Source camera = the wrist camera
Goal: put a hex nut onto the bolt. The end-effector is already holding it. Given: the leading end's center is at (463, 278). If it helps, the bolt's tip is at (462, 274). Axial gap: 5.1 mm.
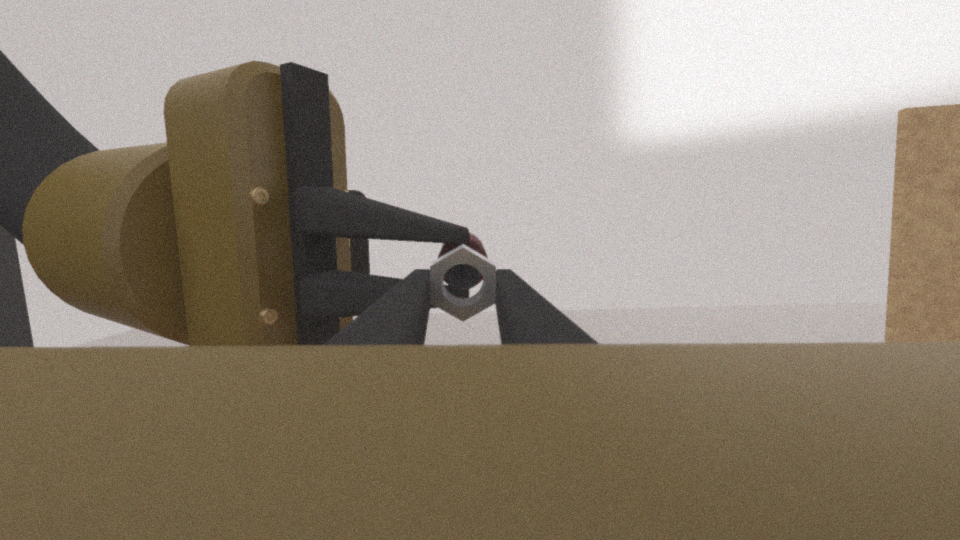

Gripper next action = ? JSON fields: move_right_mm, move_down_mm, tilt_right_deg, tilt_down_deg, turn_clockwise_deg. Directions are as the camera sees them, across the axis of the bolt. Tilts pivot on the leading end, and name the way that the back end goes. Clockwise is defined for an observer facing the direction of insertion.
{"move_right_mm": -0.1, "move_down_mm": -0.2, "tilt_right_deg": 0, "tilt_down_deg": 0, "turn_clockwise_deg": 0}
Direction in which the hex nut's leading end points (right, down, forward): [-0.04, -0.16, 0.99]
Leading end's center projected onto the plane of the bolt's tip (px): (463, 274)
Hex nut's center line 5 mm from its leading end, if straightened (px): (463, 283)
